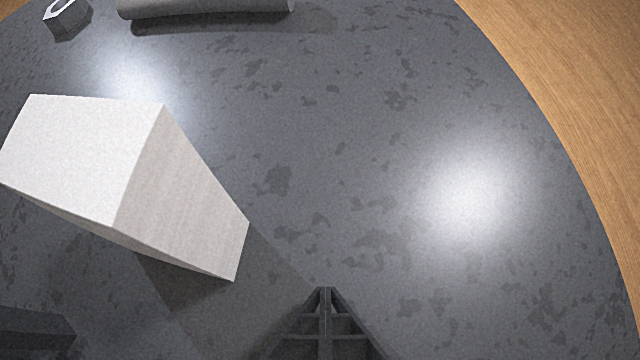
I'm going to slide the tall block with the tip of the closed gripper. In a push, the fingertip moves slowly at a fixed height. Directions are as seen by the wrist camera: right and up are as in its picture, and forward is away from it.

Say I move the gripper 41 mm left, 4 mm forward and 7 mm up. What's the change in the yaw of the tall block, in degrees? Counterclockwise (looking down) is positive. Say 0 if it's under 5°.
-8

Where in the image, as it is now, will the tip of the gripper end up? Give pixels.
(213, 268)

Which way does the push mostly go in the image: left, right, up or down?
left

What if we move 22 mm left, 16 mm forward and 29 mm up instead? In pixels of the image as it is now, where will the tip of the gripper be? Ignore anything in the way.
(268, 207)

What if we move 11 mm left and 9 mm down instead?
(296, 315)

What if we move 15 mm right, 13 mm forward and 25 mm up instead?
(365, 219)
